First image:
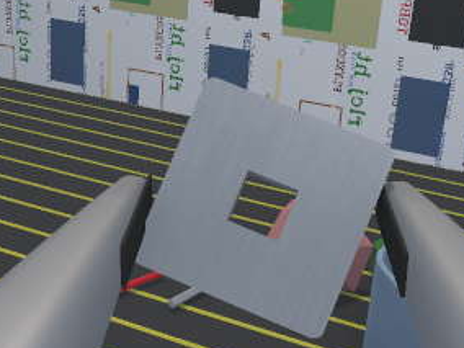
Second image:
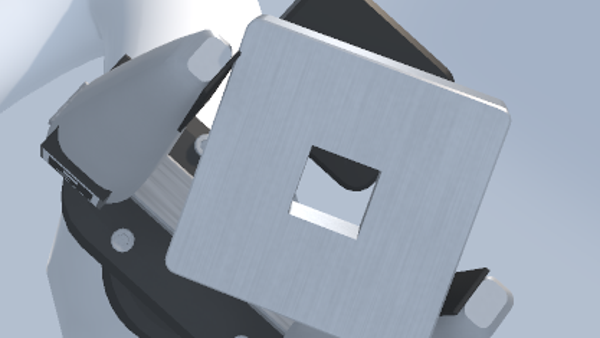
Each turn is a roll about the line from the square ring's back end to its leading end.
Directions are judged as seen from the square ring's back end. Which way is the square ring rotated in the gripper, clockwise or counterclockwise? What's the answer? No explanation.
clockwise
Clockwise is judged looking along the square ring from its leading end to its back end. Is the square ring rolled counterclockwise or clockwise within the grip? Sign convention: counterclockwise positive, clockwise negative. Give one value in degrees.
21
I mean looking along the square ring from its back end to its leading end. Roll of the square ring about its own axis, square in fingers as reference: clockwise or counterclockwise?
clockwise
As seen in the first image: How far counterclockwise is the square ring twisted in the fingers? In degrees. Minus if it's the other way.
-21
